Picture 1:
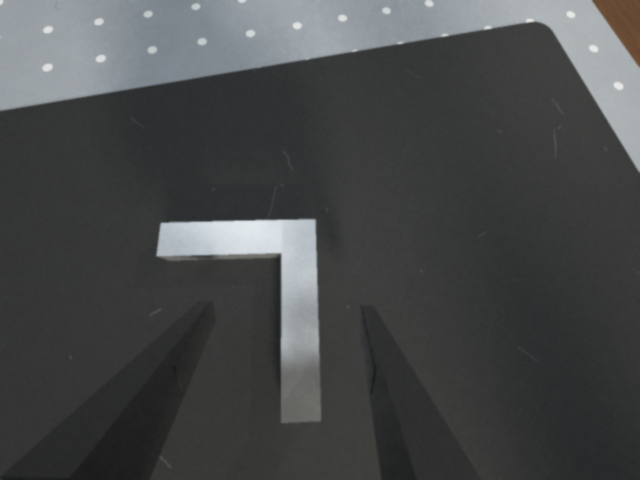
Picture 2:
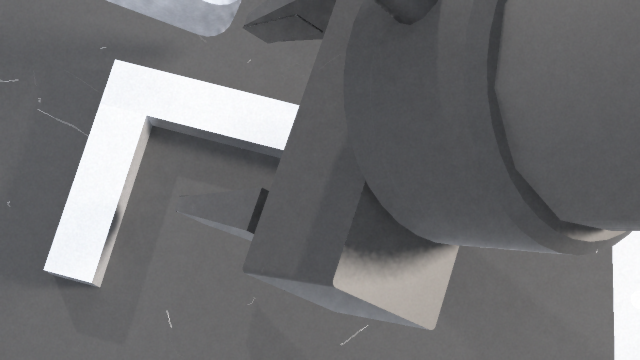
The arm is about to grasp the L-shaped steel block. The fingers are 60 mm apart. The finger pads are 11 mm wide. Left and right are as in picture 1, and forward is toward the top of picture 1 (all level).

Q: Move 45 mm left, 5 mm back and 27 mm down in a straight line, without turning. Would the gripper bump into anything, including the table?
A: Yes.
